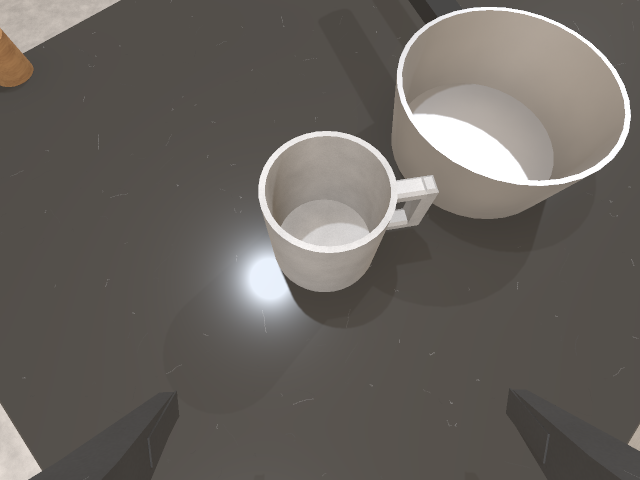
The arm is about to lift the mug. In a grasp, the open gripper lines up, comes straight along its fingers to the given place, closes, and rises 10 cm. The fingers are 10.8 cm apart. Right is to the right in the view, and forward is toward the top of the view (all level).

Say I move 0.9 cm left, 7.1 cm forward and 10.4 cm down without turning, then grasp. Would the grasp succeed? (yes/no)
no
